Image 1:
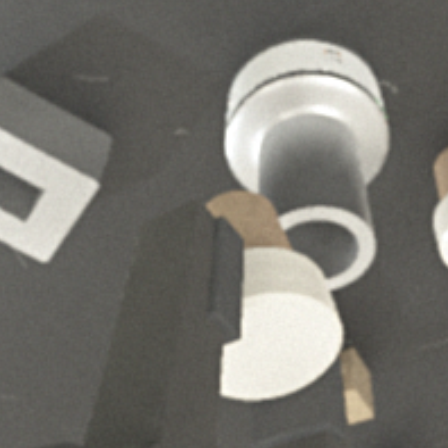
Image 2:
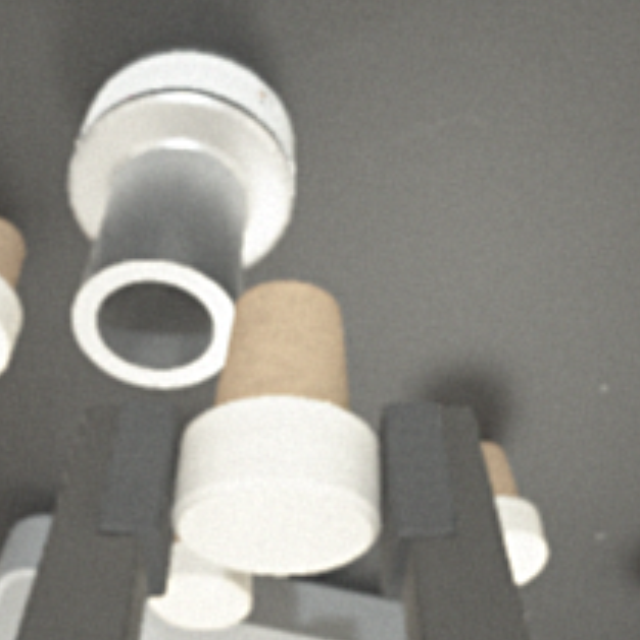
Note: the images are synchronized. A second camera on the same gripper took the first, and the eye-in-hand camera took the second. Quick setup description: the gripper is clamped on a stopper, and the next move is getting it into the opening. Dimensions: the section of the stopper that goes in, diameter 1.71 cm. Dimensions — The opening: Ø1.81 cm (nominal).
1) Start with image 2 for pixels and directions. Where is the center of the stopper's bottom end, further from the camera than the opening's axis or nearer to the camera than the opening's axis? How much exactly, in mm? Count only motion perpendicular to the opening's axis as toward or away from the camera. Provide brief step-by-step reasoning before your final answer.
Image 2: tip at x=286, y=317, opening at x=155, y=327
Image 1: tip at x=237, y=222, opening at x=315, y=251
Let g be the gap along the axis, d the offset away from image 2's camera, and s the offset to the right in image 2
s ≈ 18.4 mm
In image 2 it looks -4.4 mm out along the axis: 0.65 g + 0.76 d - 0.07 s = -4.4
In image 1 it looks -6.7 mm out along the axis: 0.7 g - 0.25 d - 0.67 s = -6.7
Solving: g = 5.0 mm, d = -8.4 mm
So: 8.4 mm nearer
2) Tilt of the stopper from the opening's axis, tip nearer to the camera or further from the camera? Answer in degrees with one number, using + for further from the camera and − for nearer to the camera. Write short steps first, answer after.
If it were straight, the stopper would be seen about 39° from end-on
It's seen about 50° from end-on
Its back end leans 50 - 39 = 11° further from the camera, so its tip points nearer to the camera
So: -11
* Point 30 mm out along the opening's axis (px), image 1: x=322, y=367
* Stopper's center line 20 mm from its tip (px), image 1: x=252, y=293
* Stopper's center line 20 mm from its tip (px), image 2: x=280, y=436
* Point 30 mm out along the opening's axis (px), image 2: x=126, y=476
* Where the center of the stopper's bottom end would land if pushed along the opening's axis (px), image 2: x=286, y=294
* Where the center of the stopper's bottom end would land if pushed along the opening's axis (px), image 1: x=238, y=205
